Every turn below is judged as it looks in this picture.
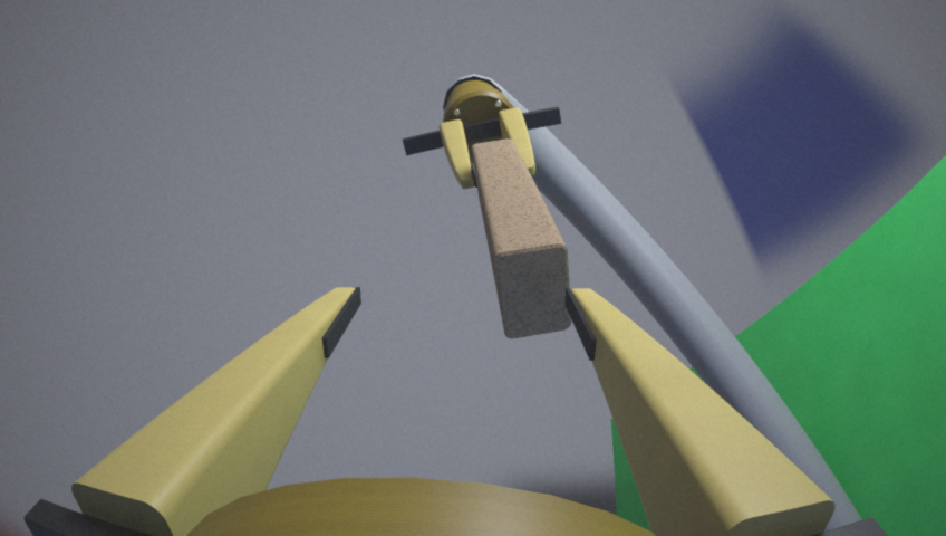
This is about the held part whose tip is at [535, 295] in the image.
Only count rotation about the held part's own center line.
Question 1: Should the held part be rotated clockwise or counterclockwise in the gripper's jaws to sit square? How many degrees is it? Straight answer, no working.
3° counterclockwise

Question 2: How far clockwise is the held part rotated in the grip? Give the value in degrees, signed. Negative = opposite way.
3

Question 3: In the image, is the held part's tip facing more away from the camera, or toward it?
Toward
